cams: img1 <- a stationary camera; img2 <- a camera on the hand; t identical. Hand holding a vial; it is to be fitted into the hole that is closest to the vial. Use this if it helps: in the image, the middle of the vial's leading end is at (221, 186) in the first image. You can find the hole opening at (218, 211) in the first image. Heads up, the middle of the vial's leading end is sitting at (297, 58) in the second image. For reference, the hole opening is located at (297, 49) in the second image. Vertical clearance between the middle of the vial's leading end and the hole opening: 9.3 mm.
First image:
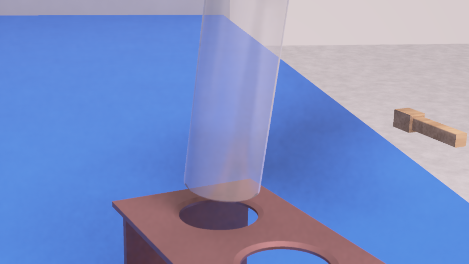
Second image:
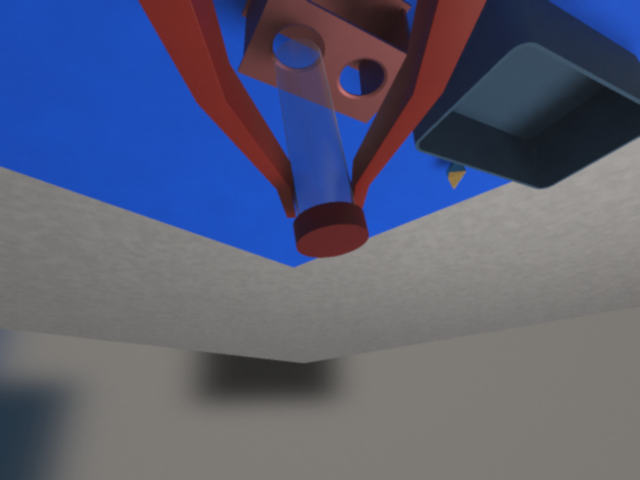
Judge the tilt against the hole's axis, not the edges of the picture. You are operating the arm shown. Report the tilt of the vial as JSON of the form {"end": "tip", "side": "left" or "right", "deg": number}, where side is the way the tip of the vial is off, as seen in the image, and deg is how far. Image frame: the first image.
{"end": "tip", "side": "left", "deg": 6.2}
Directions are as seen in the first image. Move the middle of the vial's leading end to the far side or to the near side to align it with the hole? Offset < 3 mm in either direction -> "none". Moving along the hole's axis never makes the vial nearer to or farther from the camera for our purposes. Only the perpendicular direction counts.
none
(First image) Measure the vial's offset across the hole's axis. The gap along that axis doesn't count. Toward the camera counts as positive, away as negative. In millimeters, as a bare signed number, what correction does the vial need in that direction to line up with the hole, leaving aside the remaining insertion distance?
1.0
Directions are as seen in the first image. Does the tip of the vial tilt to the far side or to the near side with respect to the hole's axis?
Far side
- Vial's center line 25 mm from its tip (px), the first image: (230, 122)
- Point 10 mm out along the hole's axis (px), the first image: (219, 185)
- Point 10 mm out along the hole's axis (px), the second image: (297, 61)
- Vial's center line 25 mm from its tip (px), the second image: (303, 90)
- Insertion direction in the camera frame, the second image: [-0.03, -0.91, 0.40]
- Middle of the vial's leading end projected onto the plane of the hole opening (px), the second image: (297, 47)
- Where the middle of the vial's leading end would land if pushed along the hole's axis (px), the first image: (221, 210)
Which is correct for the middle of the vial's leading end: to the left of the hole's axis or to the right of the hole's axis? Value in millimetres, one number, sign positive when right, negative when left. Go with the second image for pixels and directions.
0.2
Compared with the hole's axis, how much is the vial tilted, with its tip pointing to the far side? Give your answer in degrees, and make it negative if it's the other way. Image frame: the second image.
0.5
